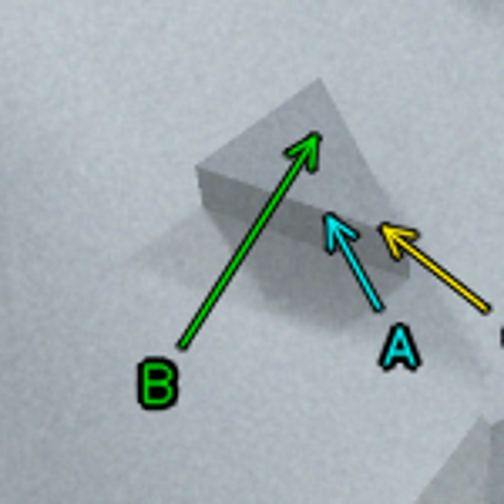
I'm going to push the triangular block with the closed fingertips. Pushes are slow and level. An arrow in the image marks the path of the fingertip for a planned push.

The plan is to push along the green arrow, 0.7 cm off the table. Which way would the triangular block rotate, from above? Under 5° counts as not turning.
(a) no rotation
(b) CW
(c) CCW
b
